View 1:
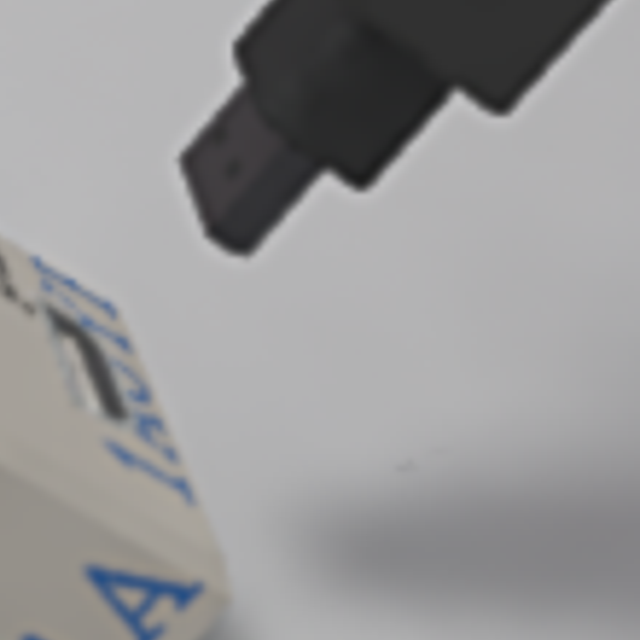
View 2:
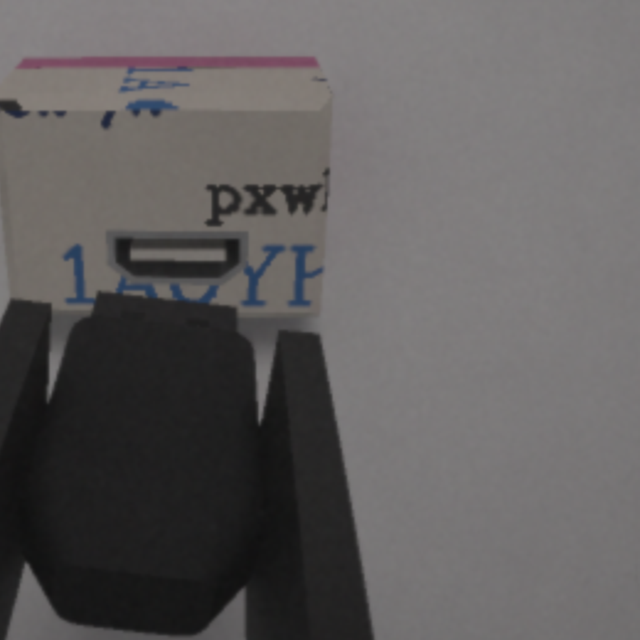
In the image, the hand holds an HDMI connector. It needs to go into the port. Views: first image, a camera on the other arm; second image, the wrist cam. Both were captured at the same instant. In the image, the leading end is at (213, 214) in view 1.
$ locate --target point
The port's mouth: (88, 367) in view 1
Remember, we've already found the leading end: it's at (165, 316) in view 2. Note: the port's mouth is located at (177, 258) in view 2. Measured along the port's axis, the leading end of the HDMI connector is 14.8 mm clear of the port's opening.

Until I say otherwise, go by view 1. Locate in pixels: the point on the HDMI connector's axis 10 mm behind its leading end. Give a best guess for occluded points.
(303, 110)
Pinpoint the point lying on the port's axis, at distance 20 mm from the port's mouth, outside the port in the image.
(265, 162)
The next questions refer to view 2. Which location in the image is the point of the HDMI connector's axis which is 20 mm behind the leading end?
(151, 440)
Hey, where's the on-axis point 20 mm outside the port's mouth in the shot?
(167, 350)
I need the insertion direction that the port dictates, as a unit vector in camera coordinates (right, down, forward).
[0.05, -0.35, 0.93]
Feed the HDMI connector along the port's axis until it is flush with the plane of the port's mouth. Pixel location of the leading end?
(172, 252)
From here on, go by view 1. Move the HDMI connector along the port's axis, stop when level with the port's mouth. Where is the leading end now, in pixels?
(82, 366)
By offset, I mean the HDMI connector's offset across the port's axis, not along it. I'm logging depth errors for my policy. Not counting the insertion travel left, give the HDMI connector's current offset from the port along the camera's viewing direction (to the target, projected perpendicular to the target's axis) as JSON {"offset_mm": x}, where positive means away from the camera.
{"offset_mm": -0.8}
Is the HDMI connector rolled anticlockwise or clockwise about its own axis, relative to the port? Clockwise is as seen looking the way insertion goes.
Clockwise
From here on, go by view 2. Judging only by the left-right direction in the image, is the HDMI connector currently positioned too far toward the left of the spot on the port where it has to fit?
Yes
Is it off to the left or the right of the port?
left
